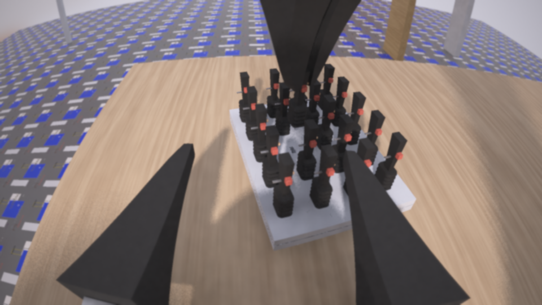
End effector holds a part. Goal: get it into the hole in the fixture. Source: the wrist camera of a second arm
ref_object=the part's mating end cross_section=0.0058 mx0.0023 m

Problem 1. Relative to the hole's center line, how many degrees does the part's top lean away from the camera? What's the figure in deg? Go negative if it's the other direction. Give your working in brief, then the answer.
If it were straight, the part would be seen about 54° from end-on
It's seen about 49° from end-on
Its top leans 54 - 49 = 5° closer to the camera, so its bottom points farther from the camera
Final answer: -5

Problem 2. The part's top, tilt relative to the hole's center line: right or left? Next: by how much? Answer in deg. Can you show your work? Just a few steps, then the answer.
Bottom at (295, 127)
20 mm back along its center line: (298, 102)
If it were straight, that would be at (297, 100)
The difference has a component of 1.1 px right
At about 1.68 px/mm, that's 1.1 / 1.68 = 0.7 mm
Its top leans asin(0.7 / 20) = 2° that way, so its bottom points left
Final answer: right, 2°

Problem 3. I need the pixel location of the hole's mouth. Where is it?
(292, 149)

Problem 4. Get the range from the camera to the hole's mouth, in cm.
19.9 cm

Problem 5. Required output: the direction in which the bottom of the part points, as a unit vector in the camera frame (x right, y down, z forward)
[-0.04, 0.69, 0.72]

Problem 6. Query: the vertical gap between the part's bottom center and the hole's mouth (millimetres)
19.3 mm

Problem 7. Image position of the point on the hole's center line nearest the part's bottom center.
(294, 126)

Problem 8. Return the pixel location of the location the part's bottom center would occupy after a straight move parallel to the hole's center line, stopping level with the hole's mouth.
(293, 150)
